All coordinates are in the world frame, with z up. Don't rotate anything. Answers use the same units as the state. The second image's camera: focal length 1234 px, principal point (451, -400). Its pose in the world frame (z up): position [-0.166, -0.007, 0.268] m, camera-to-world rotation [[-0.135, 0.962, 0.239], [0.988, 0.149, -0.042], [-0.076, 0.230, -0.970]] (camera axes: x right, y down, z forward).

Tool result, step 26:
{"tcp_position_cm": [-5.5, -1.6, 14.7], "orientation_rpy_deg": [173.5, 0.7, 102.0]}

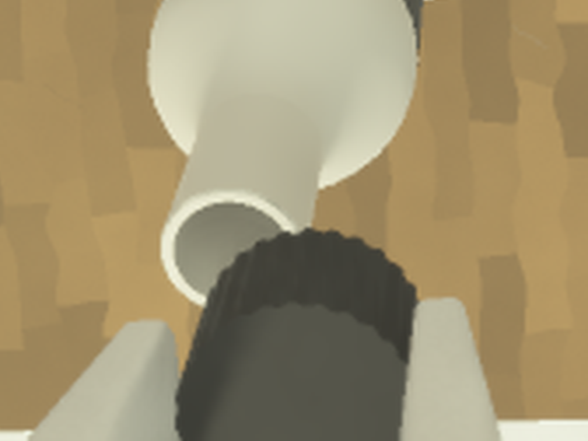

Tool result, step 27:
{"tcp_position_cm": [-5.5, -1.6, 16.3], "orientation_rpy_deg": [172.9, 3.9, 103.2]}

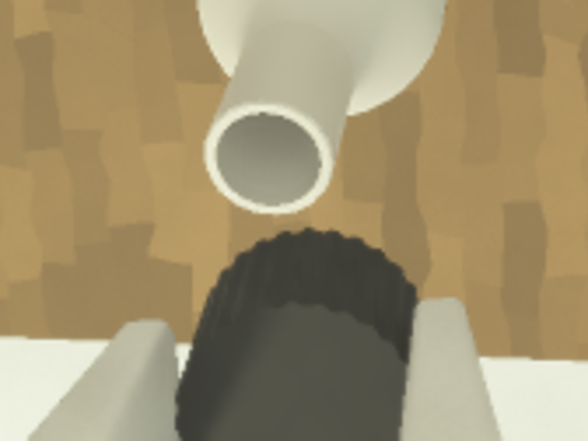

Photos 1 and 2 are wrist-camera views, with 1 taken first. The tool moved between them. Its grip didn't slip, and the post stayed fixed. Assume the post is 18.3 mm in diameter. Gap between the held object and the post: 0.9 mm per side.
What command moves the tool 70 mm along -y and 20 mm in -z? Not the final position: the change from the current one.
[0.0, -7.0, -2.0]
